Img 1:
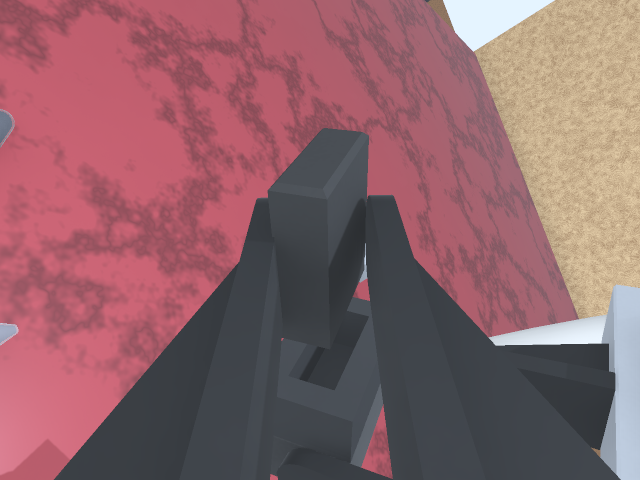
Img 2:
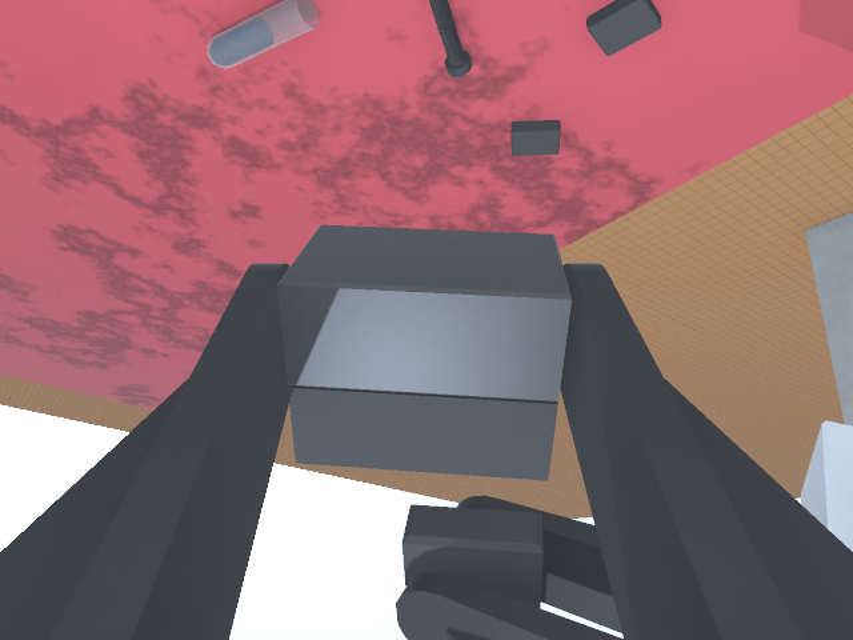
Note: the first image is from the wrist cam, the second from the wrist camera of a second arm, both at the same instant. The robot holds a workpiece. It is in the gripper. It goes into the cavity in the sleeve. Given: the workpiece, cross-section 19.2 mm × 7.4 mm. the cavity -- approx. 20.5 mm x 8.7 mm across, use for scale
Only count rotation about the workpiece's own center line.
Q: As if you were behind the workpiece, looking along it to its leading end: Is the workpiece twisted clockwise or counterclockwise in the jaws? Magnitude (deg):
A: 19° clockwise
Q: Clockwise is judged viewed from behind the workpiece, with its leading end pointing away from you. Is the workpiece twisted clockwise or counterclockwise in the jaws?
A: Clockwise
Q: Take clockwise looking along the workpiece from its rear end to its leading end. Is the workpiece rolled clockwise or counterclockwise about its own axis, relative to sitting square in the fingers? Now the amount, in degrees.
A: 19° clockwise
